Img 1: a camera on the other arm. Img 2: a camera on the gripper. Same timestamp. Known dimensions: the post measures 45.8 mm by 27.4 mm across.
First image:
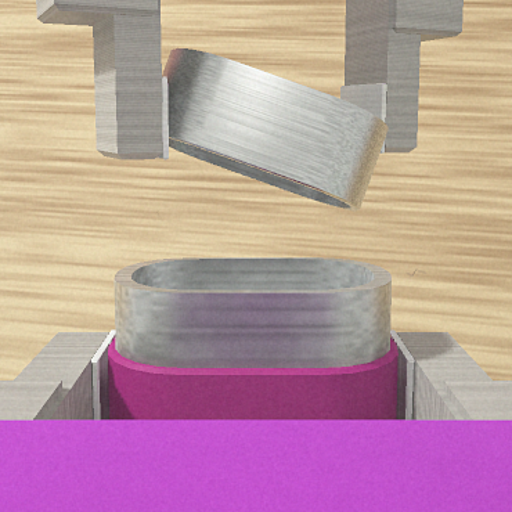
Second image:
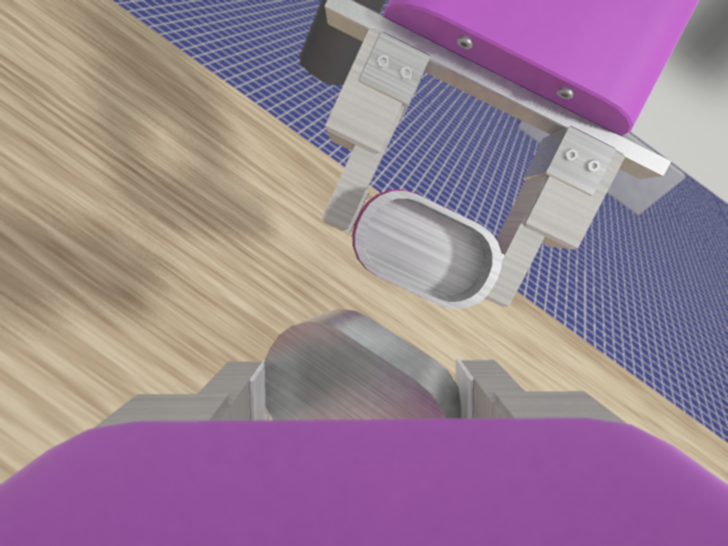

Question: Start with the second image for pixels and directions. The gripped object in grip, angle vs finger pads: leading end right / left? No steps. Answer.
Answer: Right

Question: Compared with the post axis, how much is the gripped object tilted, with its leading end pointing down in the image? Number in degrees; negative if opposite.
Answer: +1

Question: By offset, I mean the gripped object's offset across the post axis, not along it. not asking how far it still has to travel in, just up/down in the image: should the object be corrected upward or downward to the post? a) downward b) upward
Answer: b

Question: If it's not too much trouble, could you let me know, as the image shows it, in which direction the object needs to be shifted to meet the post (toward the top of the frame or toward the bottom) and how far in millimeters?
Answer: Toward the top of the frame, 37 mm

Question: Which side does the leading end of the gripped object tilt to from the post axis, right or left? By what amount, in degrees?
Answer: Right, 22°

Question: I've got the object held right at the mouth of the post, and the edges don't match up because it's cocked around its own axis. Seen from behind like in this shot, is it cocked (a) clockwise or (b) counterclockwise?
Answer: a

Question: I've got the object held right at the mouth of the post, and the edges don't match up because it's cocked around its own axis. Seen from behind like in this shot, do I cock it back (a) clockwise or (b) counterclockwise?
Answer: b

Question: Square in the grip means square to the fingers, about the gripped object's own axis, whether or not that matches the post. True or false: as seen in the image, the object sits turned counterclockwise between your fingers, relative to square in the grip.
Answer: False
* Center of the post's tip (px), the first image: (252, 272)
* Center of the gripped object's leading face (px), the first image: (250, 172)
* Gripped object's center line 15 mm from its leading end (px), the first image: (273, 109)
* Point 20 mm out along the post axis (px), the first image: (252, 153)
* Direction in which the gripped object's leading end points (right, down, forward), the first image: [-0.34, 0.94, -0.03]
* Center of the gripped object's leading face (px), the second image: (374, 384)
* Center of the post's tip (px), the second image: (428, 250)
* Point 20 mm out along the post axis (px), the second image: (439, 256)
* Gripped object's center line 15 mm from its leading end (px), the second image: (353, 404)
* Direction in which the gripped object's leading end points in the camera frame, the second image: [0.36, -0.09, 0.93]
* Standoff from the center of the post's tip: 14 mm
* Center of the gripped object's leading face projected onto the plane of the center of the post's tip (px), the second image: (373, 368)
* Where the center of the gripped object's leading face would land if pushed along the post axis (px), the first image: (250, 234)
